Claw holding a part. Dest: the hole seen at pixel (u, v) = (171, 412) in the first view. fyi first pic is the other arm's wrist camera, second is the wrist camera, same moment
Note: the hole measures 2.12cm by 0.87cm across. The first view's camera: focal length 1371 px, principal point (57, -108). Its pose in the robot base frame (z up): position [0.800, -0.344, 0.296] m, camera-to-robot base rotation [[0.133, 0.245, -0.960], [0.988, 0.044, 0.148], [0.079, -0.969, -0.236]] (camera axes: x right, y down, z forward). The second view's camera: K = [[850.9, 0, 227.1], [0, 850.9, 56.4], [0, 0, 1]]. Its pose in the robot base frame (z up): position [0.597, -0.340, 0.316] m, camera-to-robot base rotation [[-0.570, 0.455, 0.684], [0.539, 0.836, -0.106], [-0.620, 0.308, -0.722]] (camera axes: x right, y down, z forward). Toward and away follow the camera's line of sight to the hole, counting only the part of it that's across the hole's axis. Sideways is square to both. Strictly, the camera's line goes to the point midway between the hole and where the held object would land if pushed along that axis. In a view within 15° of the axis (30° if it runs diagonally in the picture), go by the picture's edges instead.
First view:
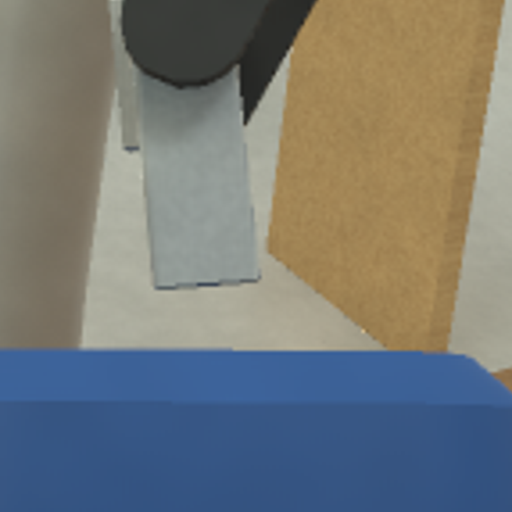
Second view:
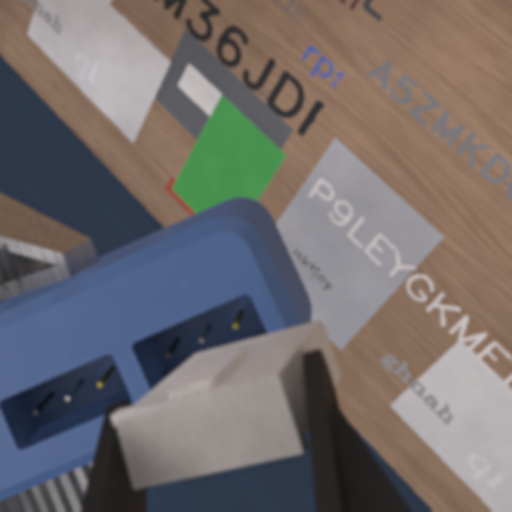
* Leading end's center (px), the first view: (203, 277)
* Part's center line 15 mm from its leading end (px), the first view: (184, 100)
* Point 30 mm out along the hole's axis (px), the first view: (161, 27)
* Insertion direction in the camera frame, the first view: [-0.01, 0.92, -0.40]
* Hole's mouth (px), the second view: (200, 343)
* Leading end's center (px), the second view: (265, 365)
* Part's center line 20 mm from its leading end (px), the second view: (216, 419)
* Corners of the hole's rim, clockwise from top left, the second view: (129, 344), (248, 292), (272, 343), (152, 394)
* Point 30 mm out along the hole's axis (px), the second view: (160, 422)
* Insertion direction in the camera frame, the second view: [0.13, 0.01, 0.99]
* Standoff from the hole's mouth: 11.2 mm
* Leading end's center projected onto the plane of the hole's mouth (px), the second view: (271, 340)
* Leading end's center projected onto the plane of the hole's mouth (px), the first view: (208, 419)
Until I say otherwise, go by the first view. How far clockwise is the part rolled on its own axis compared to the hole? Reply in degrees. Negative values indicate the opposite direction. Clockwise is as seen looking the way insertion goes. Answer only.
5
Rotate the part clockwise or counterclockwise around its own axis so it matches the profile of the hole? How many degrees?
Counterclockwise, 5 degrees
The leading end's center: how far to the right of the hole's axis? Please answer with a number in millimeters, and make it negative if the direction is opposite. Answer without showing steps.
2.8
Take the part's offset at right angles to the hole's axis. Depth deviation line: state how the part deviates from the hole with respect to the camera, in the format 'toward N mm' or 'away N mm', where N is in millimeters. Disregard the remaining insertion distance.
away 11.1 mm
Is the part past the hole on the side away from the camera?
Yes
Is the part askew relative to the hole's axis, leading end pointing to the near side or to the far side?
Far side
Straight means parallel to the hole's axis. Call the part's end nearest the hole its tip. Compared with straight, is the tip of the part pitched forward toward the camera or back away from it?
The tip is pitched back away from the camera.
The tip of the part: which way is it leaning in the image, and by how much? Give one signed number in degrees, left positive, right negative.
-4°
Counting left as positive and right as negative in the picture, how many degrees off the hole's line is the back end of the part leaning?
4°
